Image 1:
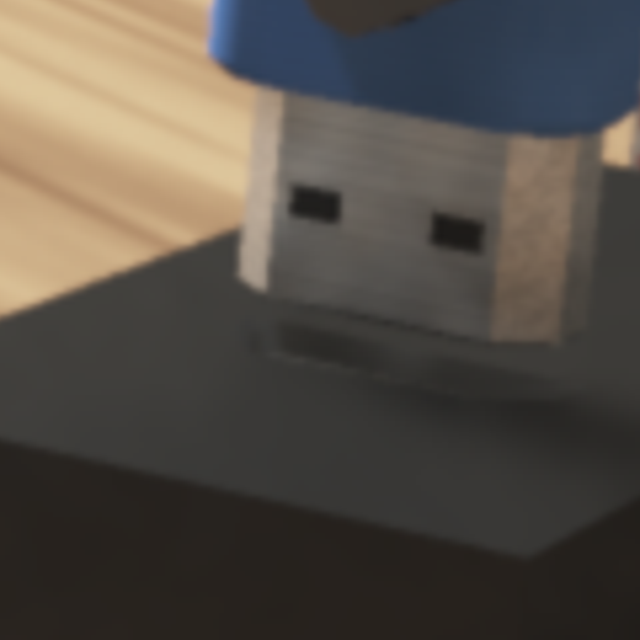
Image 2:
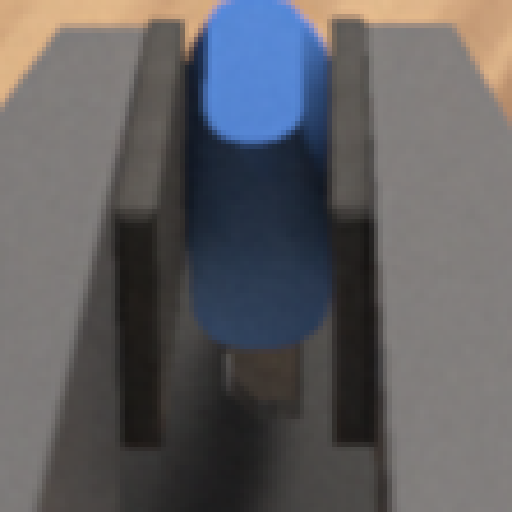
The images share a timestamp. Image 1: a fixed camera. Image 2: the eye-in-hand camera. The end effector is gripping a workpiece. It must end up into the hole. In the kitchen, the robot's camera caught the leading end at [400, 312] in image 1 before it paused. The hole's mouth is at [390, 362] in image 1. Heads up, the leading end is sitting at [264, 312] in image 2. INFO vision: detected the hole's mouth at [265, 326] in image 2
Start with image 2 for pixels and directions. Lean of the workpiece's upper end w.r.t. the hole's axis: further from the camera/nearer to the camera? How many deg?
0.1° further
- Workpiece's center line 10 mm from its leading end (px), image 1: [424, 67]
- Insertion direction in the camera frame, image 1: [-0.12, 0.98, 0.19]
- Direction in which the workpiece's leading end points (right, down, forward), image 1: [-0.11, 0.97, 0.19]
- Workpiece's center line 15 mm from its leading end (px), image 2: [259, 186]
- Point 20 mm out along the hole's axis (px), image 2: [261, 157]
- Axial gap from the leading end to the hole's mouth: 2.1 mm
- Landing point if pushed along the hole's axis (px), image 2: [265, 328]
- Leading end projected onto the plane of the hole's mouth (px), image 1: [395, 363]
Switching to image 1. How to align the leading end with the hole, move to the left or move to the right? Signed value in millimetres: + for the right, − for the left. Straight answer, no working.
-0.2
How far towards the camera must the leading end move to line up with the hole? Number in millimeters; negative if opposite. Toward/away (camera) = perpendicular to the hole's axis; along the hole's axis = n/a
-0.1
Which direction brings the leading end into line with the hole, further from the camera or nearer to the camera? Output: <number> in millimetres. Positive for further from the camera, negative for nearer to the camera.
+0.1
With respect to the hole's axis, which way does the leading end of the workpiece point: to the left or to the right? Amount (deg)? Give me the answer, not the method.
0.3° right
